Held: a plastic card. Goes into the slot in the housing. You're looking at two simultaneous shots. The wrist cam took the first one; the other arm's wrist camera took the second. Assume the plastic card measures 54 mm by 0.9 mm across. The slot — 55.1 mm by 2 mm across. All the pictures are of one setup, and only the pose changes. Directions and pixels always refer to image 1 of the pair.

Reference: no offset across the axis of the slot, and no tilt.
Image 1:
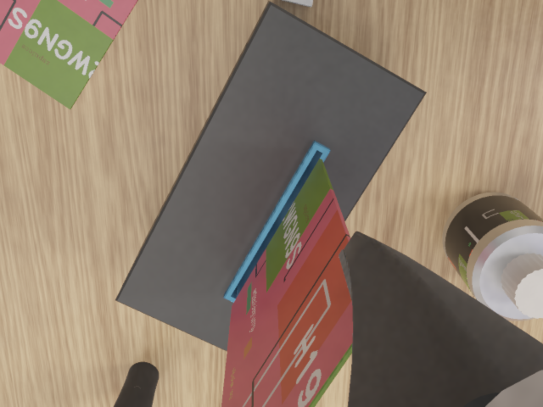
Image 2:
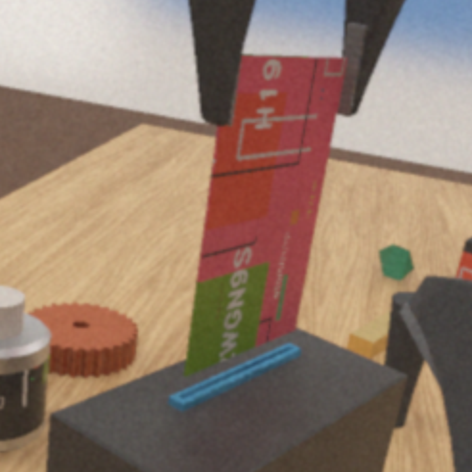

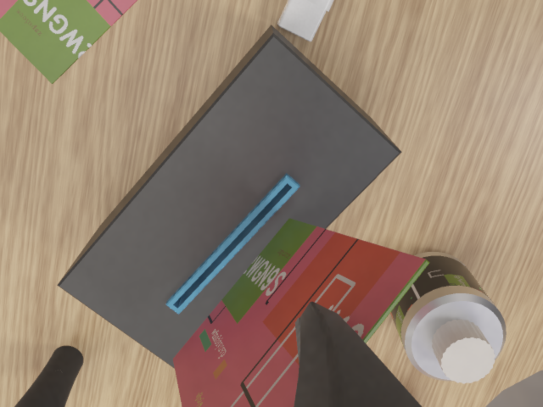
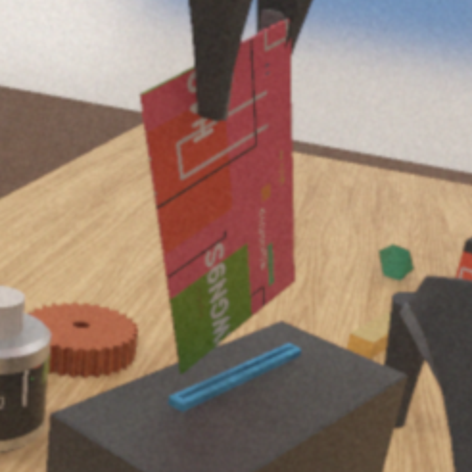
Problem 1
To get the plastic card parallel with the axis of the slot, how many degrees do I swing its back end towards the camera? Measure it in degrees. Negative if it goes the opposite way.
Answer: -18

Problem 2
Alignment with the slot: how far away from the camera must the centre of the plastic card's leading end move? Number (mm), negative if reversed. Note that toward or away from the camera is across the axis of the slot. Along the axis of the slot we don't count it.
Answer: -7.8

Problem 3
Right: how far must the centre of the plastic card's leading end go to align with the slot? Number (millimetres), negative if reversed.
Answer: -2.2

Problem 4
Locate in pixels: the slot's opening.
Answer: (230, 248)

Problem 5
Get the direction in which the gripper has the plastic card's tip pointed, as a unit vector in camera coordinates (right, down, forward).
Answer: [-0.22, -0.05, 0.97]
